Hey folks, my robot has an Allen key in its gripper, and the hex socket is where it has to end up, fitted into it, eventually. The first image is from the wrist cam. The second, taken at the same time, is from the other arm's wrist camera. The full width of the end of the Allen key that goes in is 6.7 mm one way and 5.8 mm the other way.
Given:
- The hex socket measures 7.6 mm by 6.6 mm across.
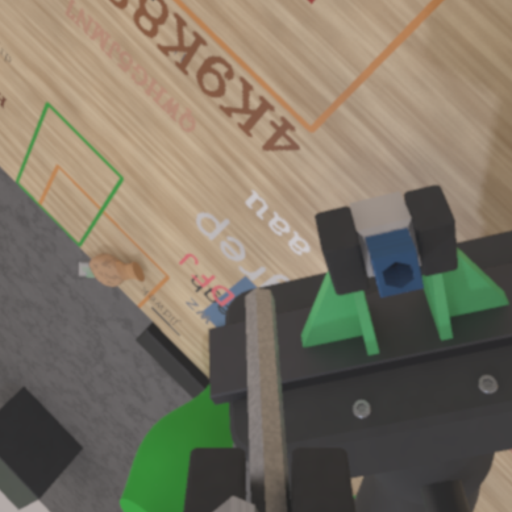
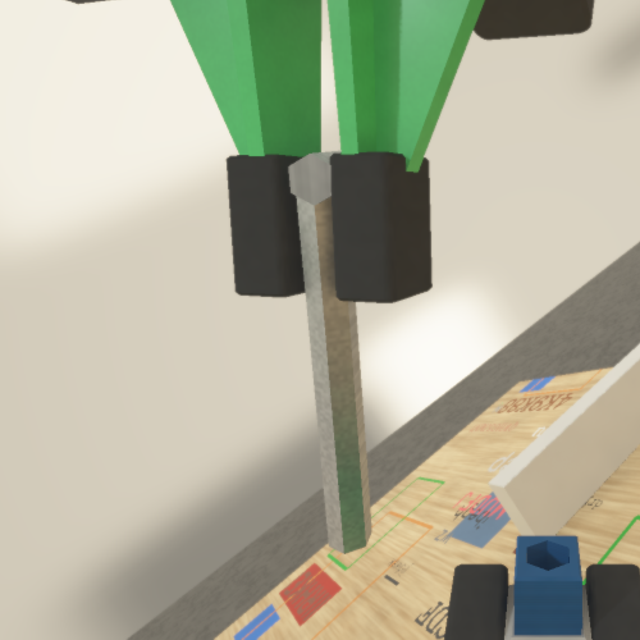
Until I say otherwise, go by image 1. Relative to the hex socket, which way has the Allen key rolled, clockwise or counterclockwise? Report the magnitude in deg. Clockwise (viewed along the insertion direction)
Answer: 1° counterclockwise
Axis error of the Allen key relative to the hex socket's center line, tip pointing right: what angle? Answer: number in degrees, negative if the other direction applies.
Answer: -1
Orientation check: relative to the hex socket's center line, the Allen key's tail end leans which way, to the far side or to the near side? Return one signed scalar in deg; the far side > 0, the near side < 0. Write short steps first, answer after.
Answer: If it were straight, the Allen key would be seen about 40° from end-on
It's seen about 46° from end-on
Its tail end leans 46 - 40 = 6° to the far side, so its tip points to the near side
Answer: +6
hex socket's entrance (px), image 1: (398,275)
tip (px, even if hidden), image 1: (259,297)
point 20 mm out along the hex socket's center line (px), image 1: (420,340)
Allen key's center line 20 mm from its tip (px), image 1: (263,371)
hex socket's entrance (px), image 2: (547,554)
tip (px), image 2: (351,541)
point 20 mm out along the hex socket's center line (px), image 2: (547,431)
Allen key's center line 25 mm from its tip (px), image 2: (339,396)
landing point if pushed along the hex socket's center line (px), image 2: (351,543)
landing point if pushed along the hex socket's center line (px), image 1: (259,295)
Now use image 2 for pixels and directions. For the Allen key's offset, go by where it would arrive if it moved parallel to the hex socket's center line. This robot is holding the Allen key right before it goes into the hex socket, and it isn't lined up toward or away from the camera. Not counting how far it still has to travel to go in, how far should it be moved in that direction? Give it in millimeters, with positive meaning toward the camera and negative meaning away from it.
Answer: +8.2 mm
